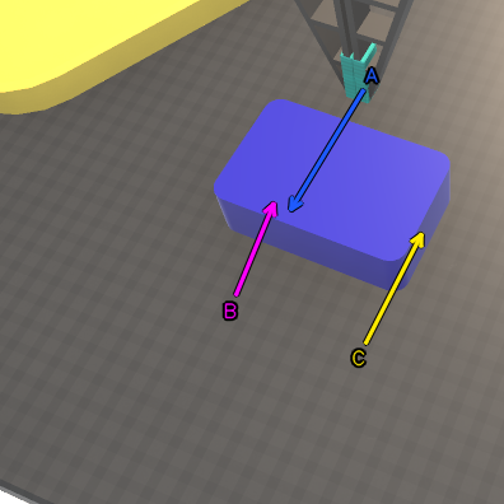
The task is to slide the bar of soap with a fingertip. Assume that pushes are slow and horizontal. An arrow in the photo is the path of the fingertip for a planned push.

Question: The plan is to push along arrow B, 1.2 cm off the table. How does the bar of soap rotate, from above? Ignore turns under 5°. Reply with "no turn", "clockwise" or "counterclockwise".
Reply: clockwise
